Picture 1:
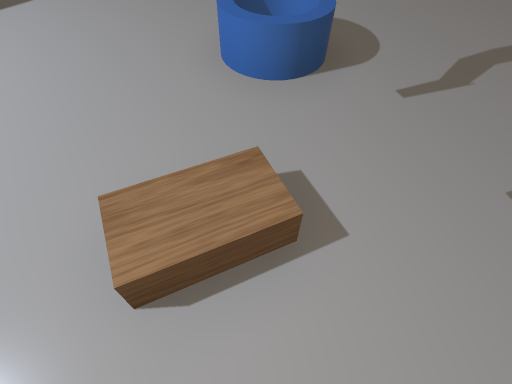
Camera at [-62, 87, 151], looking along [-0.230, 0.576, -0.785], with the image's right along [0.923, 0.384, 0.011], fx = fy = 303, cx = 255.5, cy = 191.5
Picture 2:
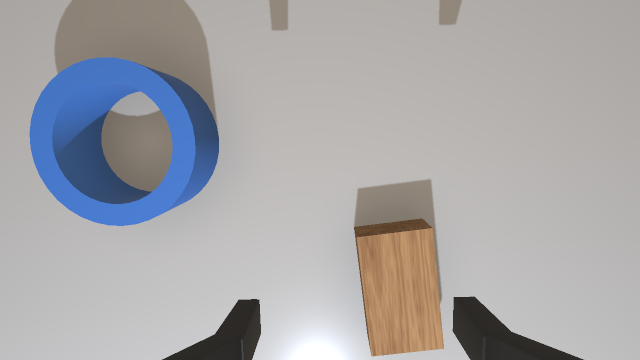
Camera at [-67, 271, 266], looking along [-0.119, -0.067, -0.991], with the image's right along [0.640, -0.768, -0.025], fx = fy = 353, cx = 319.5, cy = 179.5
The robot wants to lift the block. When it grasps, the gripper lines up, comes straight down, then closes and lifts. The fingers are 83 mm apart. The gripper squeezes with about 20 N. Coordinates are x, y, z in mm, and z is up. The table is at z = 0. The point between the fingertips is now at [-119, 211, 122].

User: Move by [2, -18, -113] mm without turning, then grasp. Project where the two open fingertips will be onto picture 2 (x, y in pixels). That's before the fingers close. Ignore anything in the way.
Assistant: [309, 251] and [420, 250]

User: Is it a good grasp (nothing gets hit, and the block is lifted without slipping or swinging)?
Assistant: No.

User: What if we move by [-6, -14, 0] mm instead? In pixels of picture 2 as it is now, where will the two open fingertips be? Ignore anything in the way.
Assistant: [275, 345] and [466, 343]

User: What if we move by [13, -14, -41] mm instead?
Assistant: [308, 276] and [462, 274]

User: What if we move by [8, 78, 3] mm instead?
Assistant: [123, 189] and [326, 185]

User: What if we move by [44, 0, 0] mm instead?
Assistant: [324, 242] and [525, 238]

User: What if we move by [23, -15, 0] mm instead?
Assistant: [320, 298] and [516, 296]

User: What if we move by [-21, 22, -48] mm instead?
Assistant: [223, 275] and [368, 273]
